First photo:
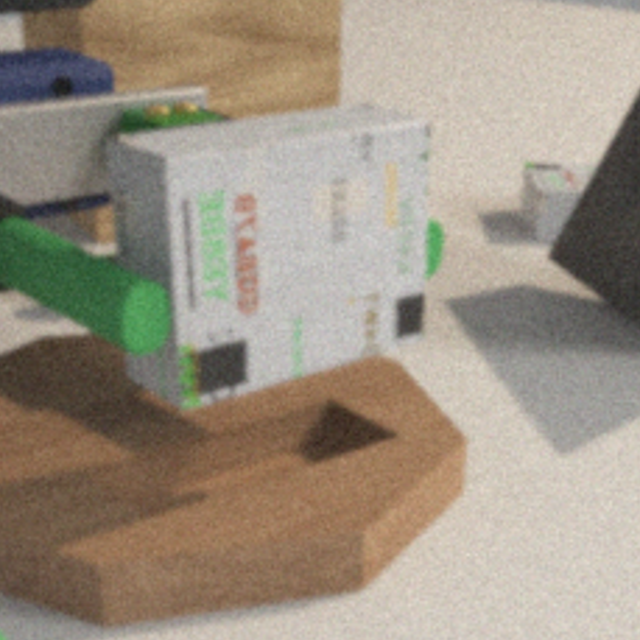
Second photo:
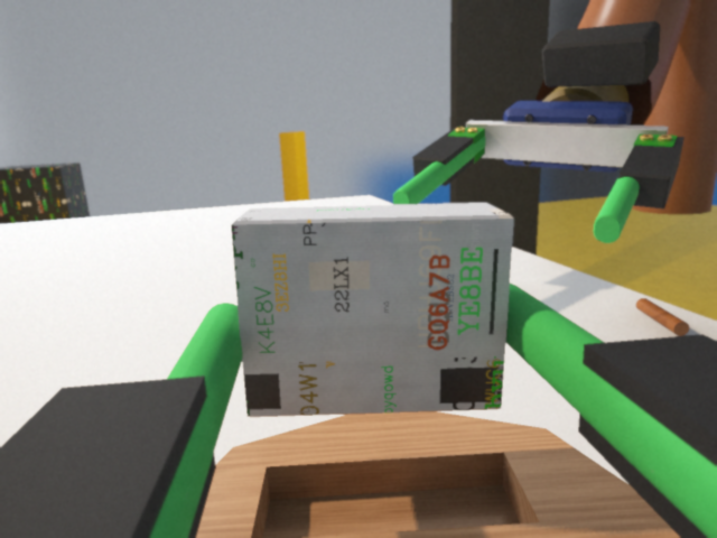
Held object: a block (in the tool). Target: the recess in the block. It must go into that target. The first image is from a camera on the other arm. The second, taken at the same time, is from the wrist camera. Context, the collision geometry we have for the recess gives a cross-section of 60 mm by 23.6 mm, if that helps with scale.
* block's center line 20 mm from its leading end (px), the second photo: (371, 312)
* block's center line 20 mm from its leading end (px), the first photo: (279, 256)
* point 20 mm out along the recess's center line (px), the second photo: (388, 414)
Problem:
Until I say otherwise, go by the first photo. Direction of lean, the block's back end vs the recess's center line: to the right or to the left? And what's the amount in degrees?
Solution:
left, 1.2 degrees
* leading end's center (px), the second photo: (372, 393)
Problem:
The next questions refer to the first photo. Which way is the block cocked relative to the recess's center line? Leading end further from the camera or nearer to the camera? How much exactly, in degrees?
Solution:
further, 0.8 degrees
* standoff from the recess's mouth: 21.1 mm
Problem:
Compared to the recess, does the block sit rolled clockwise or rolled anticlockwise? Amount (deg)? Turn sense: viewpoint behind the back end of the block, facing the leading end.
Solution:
clockwise, 0.4 degrees
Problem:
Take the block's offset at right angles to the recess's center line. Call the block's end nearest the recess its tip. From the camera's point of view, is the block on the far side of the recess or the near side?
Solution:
The near side
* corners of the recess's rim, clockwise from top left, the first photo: (80, 471), (330, 399), (401, 435), (146, 518)
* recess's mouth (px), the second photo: (390, 492)
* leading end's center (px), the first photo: (282, 360)
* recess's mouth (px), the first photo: (248, 452)
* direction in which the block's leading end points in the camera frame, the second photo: [0.02, 0.96, 0.27]
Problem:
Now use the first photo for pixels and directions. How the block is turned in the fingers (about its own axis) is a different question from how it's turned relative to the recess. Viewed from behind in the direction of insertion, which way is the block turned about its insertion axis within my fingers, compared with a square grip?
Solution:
Clockwise
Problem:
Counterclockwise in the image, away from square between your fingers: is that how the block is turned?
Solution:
No
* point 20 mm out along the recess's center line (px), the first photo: (246, 357)
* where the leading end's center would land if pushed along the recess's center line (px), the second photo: (375, 471)
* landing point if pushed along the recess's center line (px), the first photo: (282, 462)
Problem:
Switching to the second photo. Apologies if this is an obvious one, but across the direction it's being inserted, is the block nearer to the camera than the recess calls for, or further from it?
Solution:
further
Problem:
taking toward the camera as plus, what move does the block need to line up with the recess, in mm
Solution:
+7.3 mm
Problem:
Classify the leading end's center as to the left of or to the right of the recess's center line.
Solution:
left
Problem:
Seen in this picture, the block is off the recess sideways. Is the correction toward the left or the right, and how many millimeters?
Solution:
Toward the right, 3.3 mm
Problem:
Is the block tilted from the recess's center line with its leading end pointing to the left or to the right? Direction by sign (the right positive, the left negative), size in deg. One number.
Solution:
-1.4
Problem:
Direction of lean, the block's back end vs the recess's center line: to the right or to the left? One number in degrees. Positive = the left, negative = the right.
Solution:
-1.4
